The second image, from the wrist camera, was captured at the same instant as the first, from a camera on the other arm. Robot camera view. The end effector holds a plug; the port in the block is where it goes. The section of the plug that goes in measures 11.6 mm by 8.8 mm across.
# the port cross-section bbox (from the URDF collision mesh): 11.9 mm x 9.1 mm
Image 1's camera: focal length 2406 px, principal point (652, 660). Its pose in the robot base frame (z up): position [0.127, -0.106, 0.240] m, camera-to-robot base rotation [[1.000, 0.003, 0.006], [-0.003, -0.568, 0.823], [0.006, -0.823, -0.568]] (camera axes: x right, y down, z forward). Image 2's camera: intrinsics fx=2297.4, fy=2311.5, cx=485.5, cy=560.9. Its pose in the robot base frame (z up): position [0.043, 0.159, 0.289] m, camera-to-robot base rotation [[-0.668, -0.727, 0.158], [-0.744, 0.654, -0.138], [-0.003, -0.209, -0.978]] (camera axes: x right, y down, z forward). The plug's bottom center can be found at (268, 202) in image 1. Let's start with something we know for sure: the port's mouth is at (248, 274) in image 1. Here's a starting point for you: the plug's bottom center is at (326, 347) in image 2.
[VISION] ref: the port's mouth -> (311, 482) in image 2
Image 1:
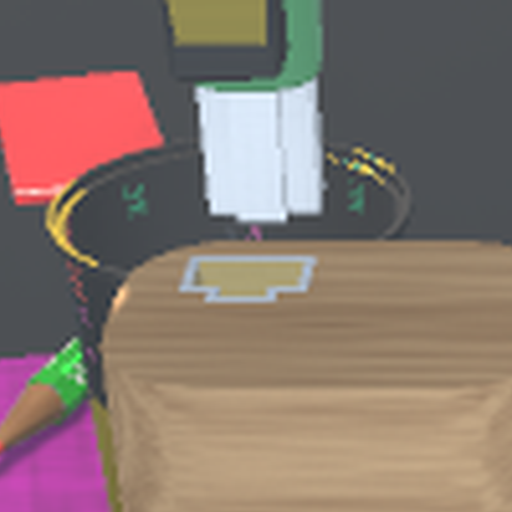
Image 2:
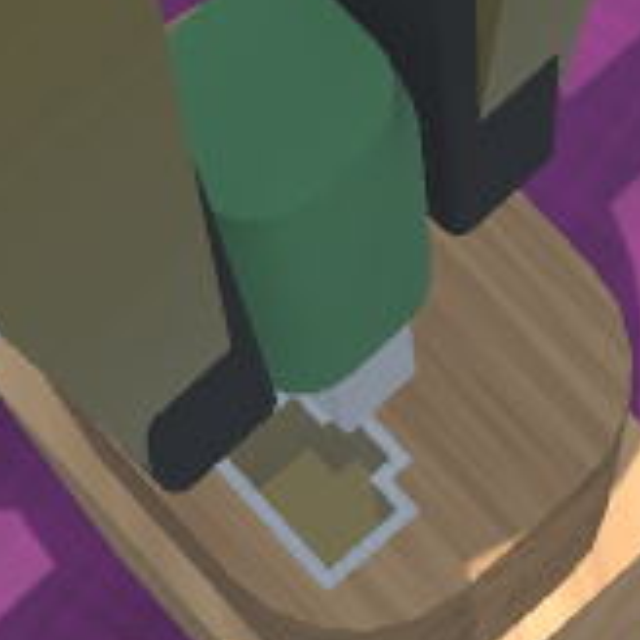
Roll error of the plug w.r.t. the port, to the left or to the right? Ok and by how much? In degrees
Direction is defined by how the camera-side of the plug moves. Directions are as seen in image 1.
2 degrees right

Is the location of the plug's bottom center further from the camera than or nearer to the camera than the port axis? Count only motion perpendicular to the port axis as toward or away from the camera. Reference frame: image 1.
Nearer

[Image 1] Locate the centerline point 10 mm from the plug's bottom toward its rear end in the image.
(260, 113)

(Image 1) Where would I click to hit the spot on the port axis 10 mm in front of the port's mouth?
(239, 191)

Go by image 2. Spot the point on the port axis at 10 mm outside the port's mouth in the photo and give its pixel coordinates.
(300, 447)

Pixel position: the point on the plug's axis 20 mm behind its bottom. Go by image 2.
(301, 251)

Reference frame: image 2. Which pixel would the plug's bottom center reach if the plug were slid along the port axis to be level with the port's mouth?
(336, 392)

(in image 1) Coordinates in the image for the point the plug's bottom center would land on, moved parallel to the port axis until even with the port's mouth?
(276, 298)
